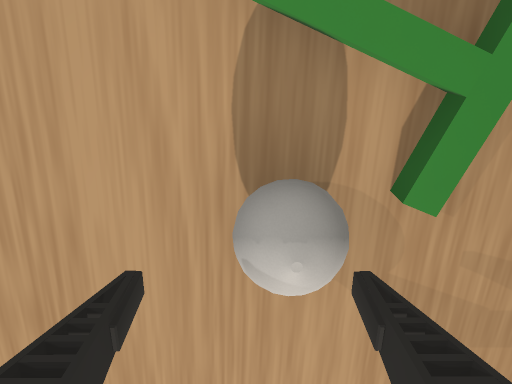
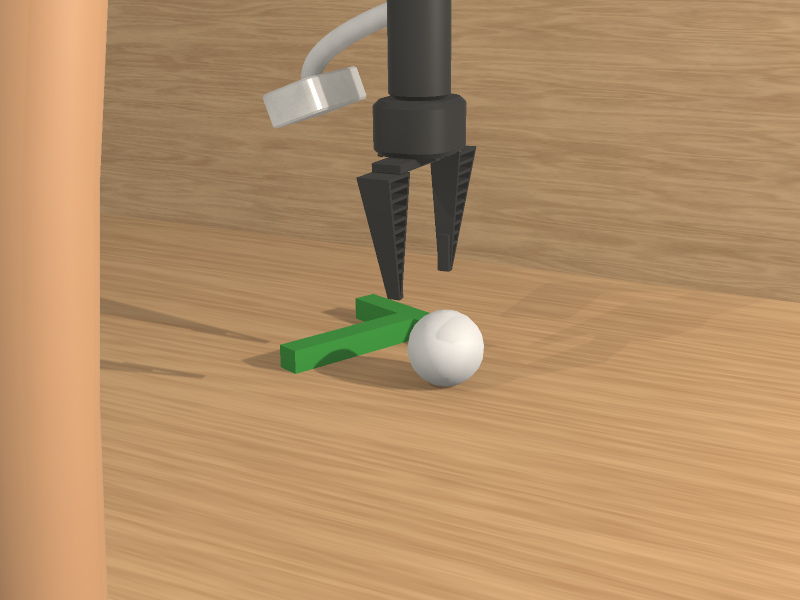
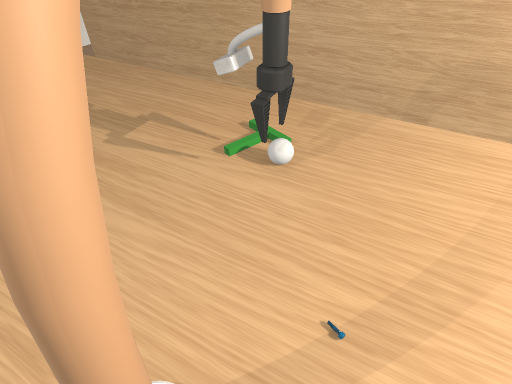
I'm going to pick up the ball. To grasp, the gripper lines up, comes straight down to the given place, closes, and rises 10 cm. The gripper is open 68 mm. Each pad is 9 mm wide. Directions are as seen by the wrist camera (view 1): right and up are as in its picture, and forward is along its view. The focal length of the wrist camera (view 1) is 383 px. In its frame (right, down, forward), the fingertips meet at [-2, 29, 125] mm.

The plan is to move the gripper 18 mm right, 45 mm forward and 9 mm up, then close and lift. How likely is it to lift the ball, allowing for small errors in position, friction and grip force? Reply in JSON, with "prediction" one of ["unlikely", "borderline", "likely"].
{"prediction": "likely"}
